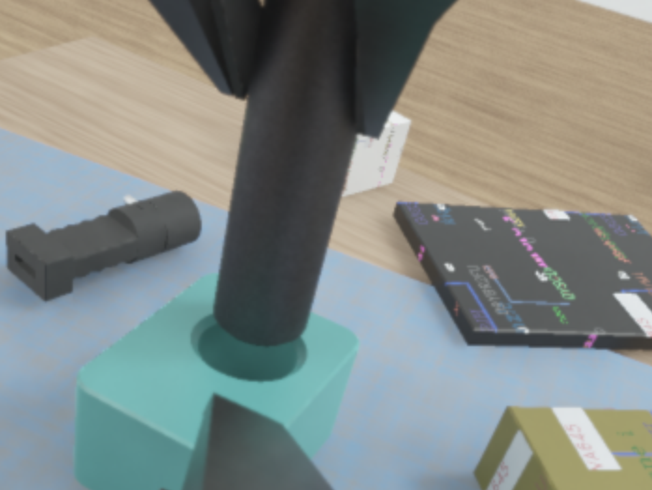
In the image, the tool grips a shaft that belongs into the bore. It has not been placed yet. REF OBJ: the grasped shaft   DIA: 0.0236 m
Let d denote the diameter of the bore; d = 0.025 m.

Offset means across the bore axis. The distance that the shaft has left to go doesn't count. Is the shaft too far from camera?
Yes
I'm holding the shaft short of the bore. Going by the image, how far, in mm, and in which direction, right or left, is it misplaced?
1.2 mm, right
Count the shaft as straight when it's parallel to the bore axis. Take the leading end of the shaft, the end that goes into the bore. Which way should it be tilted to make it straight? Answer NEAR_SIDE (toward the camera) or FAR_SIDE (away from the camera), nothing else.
NEAR_SIDE
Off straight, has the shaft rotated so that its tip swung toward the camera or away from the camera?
Away from the camera
